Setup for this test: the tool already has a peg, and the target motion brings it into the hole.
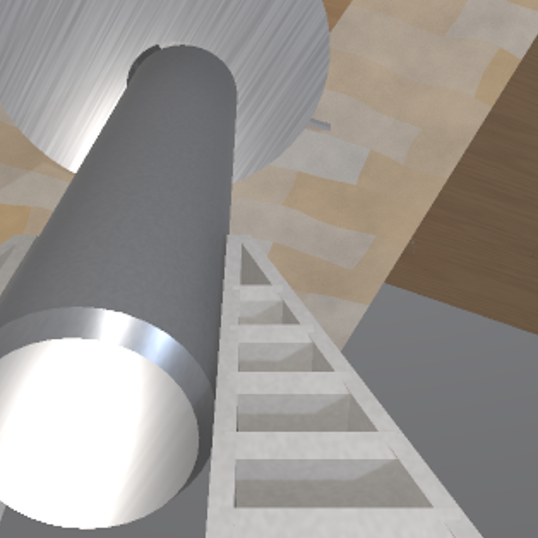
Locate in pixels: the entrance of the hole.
(178, 87)

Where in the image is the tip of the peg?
(184, 92)

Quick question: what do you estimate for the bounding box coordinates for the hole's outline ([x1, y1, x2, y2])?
[126, 41, 228, 130]

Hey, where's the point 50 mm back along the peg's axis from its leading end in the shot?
(152, 199)

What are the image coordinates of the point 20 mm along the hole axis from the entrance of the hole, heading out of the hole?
(167, 127)

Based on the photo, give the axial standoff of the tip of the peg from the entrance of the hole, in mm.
5.5 mm

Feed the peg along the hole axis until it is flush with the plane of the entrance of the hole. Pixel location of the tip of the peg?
(187, 83)

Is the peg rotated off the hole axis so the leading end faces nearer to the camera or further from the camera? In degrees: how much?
Further, 7 degrees

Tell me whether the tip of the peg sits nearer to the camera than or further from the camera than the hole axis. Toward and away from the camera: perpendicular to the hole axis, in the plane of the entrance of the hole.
Nearer

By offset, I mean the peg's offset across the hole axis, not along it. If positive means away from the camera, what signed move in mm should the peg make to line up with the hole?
+2.2 mm
